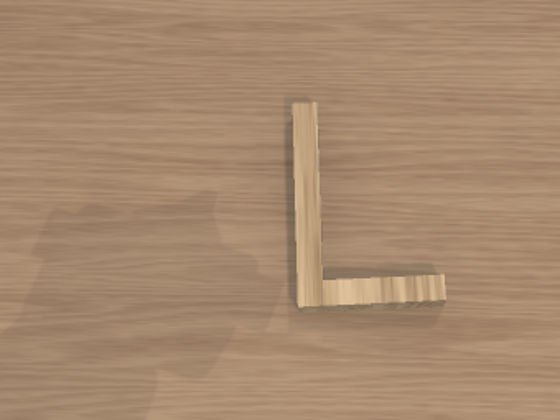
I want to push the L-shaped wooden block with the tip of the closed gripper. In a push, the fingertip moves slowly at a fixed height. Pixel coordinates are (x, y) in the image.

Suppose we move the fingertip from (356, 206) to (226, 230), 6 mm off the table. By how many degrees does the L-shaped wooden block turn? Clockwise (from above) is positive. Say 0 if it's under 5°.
-29
